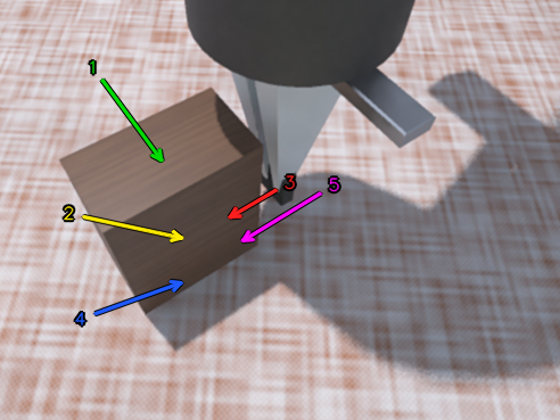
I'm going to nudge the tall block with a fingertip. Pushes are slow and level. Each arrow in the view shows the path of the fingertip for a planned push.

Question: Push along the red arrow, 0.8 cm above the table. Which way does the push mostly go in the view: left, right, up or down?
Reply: left

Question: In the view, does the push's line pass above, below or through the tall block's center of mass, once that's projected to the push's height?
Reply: Through it

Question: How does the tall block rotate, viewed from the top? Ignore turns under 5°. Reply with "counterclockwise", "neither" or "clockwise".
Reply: neither
